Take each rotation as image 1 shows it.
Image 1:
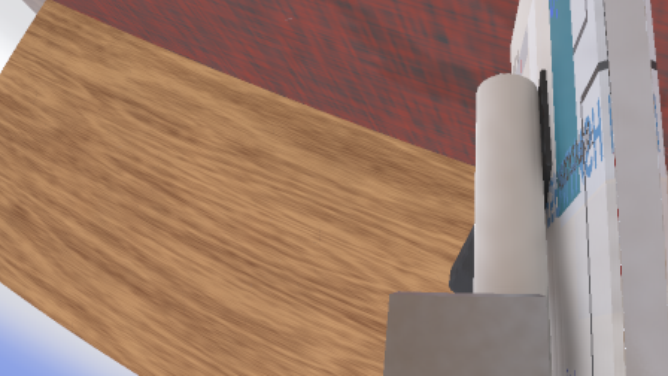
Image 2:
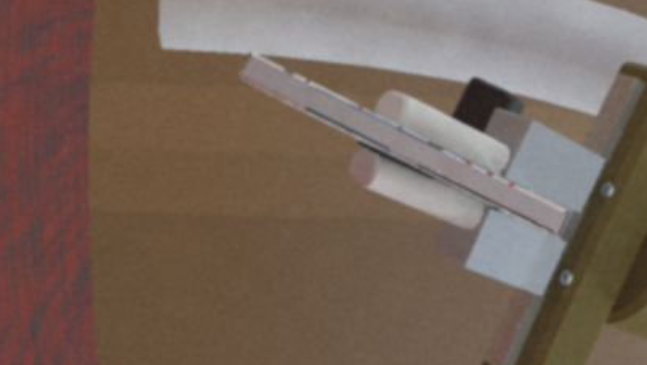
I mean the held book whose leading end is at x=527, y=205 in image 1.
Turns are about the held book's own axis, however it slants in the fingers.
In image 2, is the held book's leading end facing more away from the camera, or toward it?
toward
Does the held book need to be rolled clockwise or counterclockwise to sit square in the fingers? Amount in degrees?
clockwise, 1°
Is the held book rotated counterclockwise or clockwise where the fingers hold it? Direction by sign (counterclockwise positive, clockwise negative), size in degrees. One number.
+1
